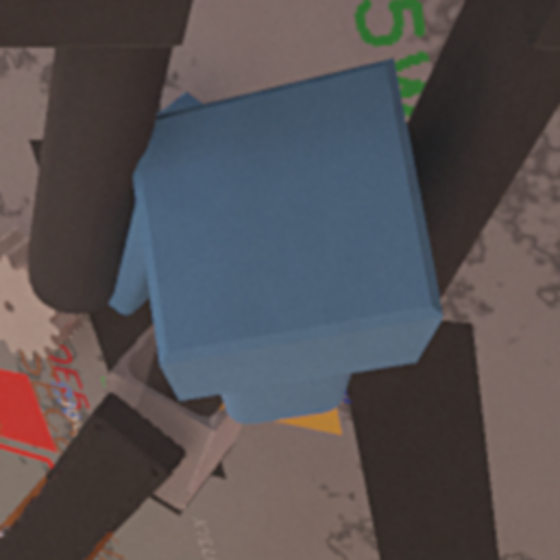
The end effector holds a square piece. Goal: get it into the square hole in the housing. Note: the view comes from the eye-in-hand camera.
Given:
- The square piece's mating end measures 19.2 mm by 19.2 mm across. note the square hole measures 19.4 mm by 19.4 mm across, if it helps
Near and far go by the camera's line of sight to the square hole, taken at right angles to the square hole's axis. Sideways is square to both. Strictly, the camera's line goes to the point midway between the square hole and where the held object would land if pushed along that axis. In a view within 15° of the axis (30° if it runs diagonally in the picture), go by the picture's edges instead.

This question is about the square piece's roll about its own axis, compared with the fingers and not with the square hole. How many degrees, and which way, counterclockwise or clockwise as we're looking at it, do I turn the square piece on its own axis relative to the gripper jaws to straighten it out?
5 degrees clockwise
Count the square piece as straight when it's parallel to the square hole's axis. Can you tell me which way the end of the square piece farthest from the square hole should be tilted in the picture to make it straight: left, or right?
Right
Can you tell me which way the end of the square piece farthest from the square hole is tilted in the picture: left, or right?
Left
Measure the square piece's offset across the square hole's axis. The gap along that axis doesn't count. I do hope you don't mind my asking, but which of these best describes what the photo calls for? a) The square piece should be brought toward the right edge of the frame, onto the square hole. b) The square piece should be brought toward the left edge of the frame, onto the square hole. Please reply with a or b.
b
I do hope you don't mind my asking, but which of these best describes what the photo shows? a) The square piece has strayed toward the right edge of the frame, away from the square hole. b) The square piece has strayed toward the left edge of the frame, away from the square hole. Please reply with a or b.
a
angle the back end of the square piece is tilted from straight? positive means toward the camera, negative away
+34°
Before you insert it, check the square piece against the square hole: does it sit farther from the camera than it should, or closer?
Closer
